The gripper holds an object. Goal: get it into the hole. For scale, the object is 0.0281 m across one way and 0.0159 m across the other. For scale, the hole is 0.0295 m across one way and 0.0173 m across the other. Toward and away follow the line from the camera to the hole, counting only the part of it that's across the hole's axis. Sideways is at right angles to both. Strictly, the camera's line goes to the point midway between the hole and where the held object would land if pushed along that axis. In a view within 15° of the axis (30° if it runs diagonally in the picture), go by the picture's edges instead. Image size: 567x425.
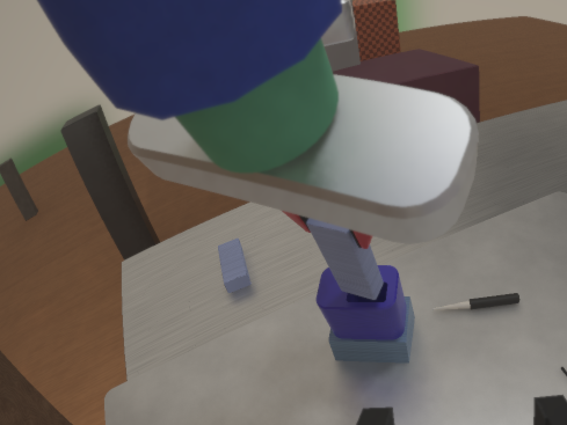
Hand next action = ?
Swing the object's rear end 2° away from the camera, pivoting on its tip. Roll it 17° counterclockwise, as seen from its rear end. Move the object 1.8 mm right and 1.0 mm away from the camera. Then guide it straight in.

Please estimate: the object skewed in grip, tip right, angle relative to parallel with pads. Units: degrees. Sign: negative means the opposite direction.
7

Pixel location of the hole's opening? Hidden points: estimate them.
[367, 292]

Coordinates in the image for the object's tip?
[362, 286]

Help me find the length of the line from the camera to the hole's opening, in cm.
32.1 cm

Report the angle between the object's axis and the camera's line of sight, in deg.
33°

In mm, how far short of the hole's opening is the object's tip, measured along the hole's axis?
10.4 mm

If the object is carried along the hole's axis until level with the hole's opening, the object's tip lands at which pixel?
[365, 294]

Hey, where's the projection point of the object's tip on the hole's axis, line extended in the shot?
[364, 284]

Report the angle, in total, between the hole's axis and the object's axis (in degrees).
3°
